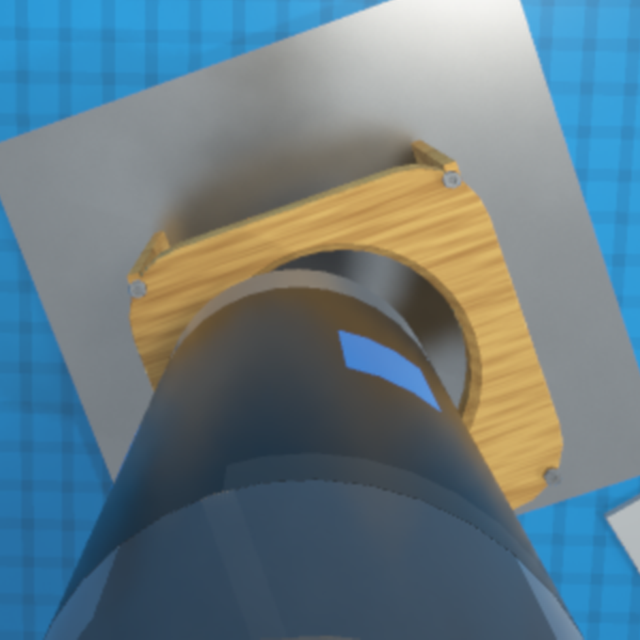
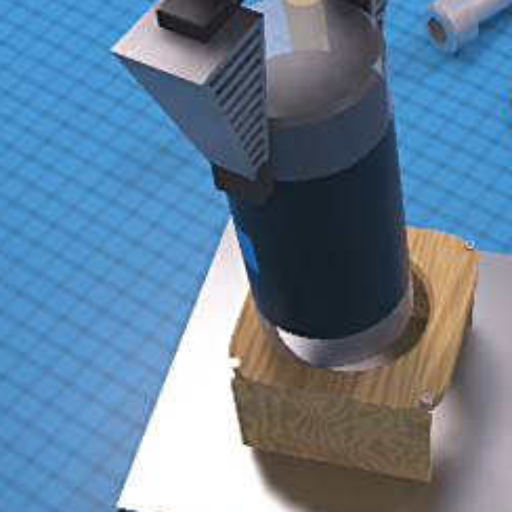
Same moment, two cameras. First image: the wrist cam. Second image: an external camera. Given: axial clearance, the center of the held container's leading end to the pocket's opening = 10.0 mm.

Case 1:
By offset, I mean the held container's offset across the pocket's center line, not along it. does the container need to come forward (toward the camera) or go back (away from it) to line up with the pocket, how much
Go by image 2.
back, 9 mm
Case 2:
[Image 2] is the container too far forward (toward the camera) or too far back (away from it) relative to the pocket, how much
too far forward, 9 mm
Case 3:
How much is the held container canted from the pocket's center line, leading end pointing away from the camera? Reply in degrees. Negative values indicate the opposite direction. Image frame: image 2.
-1
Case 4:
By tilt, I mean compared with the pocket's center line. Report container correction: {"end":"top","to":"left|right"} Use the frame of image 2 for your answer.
{"end":"top","to":"right"}
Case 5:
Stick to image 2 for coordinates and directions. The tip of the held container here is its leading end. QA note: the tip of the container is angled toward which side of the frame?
Right
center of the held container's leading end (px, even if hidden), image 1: (297, 400)
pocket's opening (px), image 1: (343, 378)
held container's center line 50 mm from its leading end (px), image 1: (303, 528)
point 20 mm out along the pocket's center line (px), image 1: (352, 420)
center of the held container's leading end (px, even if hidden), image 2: (336, 307)
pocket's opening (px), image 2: (351, 305)
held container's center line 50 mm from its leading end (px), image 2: (318, 211)
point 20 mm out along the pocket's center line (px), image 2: (349, 270)
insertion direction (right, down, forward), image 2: [0.04, 0.49, 0.87]
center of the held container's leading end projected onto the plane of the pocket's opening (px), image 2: (337, 324)
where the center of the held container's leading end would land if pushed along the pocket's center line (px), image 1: (296, 381)
